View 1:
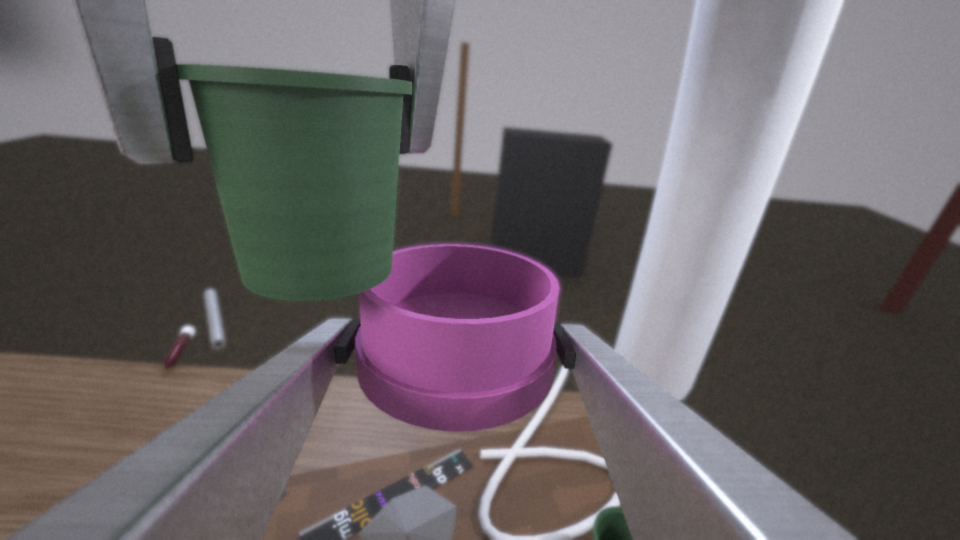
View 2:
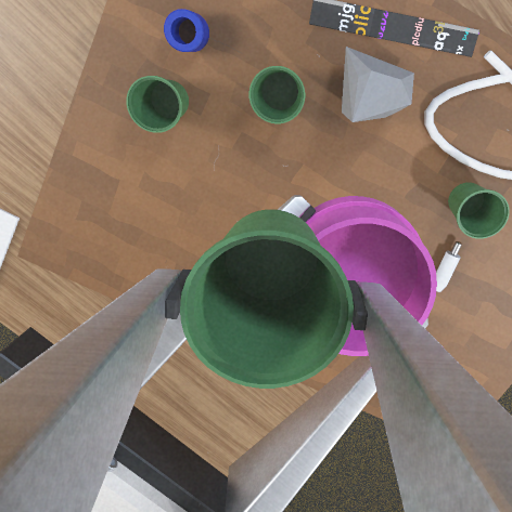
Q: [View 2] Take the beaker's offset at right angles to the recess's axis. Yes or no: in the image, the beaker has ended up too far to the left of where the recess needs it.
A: Yes

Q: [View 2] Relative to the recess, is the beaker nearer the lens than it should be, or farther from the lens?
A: Nearer

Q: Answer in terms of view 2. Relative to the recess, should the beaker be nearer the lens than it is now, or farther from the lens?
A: Farther

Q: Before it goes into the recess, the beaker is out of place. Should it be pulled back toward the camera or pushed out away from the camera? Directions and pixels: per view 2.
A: Pushed out
